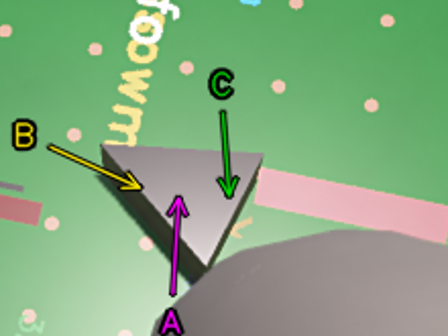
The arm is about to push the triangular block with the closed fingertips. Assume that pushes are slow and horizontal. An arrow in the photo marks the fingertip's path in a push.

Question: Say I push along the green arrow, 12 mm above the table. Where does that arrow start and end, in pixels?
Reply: From (222, 112) to (229, 195)

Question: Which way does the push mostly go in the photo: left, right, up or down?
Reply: down

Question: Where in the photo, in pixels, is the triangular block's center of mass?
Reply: (188, 200)

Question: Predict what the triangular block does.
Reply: It slides, and turns clockwise by about 35° (seen from above).
